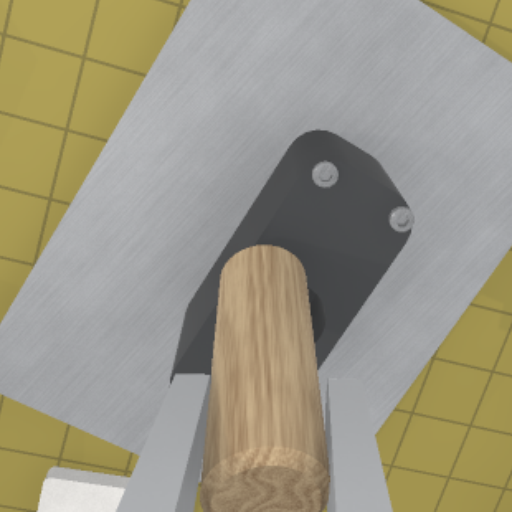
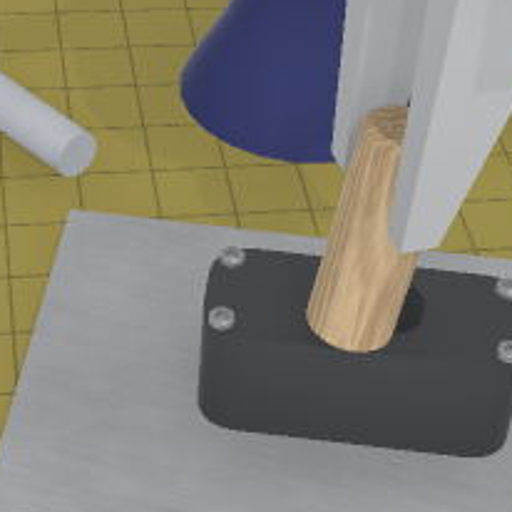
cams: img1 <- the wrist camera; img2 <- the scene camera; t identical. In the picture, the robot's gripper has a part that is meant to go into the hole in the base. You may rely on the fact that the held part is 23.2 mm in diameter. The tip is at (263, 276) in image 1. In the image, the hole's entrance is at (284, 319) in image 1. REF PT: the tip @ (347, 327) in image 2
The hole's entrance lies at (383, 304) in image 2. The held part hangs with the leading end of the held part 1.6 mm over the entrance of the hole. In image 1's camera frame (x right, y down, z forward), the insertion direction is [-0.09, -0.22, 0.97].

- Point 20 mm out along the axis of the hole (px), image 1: (287, 364)
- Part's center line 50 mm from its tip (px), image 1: (265, 437)
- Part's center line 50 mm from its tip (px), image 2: (397, 172)
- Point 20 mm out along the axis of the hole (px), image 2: (392, 248)
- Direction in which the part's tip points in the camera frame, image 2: [-0.21, 0.78, 0.58]
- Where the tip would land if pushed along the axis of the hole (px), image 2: (347, 332)
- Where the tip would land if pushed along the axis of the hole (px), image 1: (263, 273)
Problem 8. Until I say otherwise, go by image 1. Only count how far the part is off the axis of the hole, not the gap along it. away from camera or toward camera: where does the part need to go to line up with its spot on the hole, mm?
away from camera, 14.5 mm
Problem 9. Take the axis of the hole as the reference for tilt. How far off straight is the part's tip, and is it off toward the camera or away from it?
9°, toward the camera
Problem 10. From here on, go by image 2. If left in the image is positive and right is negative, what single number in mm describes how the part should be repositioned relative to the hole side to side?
-8.4 mm
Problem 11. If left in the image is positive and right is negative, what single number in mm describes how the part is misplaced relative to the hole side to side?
+8.4 mm
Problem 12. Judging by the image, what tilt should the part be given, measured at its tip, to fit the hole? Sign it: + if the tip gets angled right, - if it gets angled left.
7°
